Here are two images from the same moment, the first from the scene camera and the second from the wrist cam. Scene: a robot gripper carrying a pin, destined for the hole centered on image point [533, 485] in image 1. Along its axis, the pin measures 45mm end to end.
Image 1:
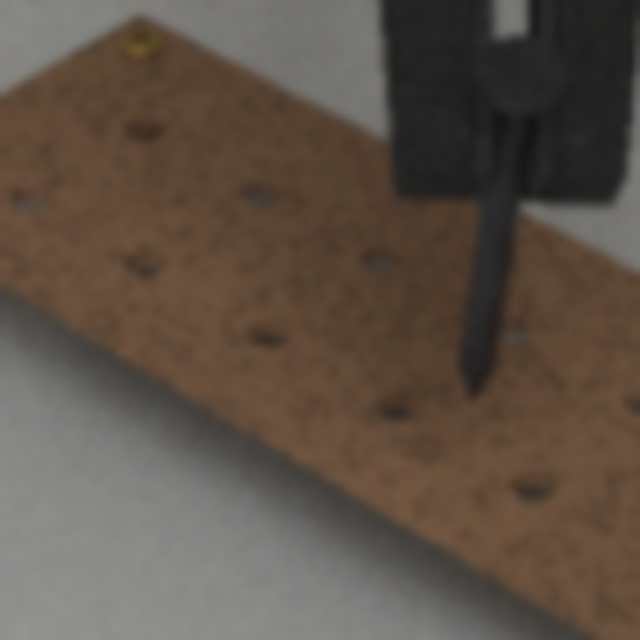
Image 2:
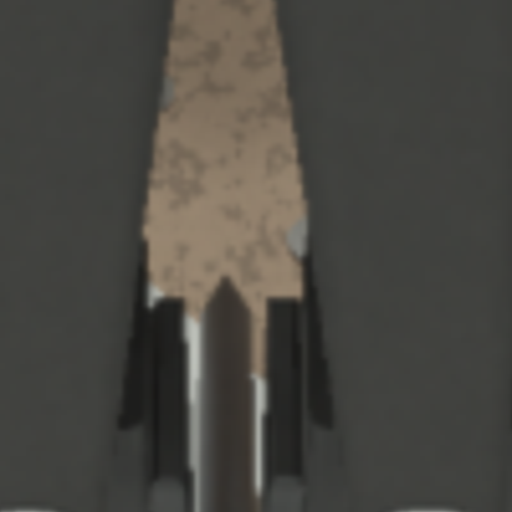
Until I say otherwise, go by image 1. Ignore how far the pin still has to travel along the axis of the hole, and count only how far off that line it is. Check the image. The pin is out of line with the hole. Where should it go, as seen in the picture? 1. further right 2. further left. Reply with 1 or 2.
1
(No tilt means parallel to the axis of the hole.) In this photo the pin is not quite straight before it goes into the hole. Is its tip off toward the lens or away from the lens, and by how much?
Away from the lens, 12°
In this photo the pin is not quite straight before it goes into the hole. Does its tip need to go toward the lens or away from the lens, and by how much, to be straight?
Toward the lens, 12°
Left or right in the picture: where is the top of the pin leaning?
Right
